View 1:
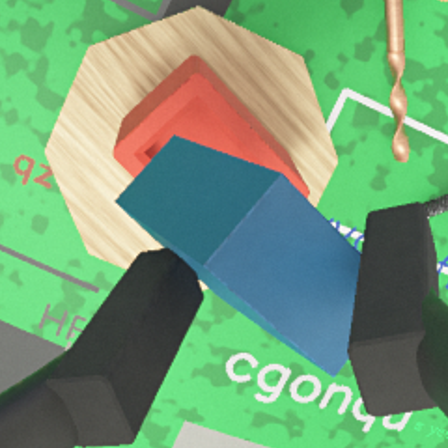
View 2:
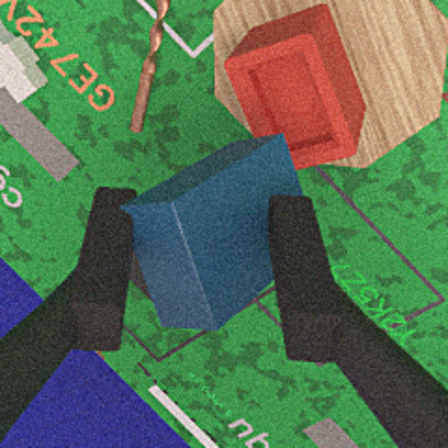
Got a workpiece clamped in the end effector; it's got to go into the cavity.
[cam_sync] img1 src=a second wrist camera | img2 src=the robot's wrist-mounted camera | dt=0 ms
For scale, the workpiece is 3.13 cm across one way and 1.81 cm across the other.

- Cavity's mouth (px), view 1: (212, 174)
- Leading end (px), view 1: (195, 218)
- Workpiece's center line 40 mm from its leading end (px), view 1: (286, 269)
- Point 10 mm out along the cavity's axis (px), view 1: (214, 185)
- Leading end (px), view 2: (274, 189)
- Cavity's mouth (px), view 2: (289, 108)
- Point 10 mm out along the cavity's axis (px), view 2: (283, 120)
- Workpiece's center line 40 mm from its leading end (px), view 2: (185, 253)
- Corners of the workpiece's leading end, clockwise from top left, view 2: (232, 141), (284, 132), (319, 240), (266, 242)
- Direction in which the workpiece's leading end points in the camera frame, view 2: [0.64, -0.30, 0.71]
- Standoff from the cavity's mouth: 45.4 mm
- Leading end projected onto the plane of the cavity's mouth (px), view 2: (301, 123)
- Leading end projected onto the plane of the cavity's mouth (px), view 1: (190, 161)

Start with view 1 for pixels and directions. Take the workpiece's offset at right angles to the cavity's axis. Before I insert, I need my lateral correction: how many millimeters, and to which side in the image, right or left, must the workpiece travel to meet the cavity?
5.3 mm, right

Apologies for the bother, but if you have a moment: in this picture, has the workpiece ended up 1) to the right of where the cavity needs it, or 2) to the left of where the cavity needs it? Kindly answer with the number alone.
2

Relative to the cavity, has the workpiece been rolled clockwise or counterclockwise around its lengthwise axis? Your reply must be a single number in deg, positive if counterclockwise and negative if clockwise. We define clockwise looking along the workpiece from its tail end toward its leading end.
0

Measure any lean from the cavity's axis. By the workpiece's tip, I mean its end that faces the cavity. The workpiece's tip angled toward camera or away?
away

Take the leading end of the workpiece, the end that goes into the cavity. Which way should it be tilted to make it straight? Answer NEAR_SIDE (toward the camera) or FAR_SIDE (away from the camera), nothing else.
NEAR_SIDE

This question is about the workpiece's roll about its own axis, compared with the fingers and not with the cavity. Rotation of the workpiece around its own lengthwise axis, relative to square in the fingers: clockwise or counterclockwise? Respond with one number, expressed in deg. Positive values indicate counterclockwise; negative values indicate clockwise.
27

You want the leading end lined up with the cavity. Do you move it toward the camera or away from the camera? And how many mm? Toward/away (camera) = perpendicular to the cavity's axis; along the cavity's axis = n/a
Away, 4.2 mm

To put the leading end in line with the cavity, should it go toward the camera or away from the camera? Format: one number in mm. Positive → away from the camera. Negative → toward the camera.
4.2

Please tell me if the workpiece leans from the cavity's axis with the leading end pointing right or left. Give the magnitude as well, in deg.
Left, 20°

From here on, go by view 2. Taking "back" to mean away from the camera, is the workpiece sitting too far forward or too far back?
too far back

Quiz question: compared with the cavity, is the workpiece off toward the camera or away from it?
Away from it
